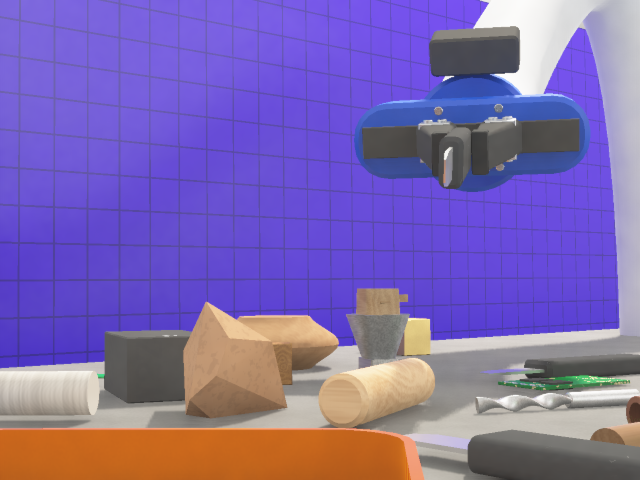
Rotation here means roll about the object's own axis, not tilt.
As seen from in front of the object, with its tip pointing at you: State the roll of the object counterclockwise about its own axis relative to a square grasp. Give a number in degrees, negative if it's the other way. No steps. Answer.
-3
